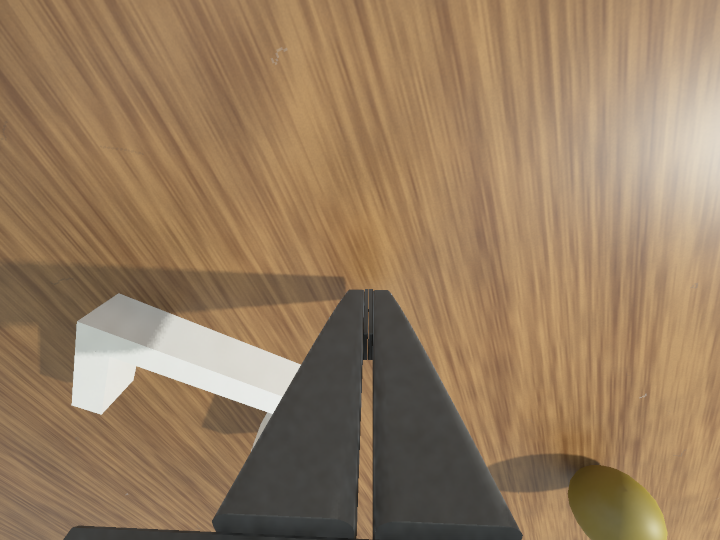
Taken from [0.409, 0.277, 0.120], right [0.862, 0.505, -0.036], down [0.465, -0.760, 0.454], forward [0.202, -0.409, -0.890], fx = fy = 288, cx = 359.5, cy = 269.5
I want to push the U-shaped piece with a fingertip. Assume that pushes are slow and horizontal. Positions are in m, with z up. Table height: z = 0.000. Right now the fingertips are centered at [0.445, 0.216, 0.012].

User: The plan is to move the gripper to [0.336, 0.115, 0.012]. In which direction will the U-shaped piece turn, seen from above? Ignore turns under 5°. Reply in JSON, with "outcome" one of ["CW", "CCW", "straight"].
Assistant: {"outcome": "CCW"}

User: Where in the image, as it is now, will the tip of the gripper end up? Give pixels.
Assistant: [84, 347]

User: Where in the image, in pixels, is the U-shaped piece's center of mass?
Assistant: [204, 377]
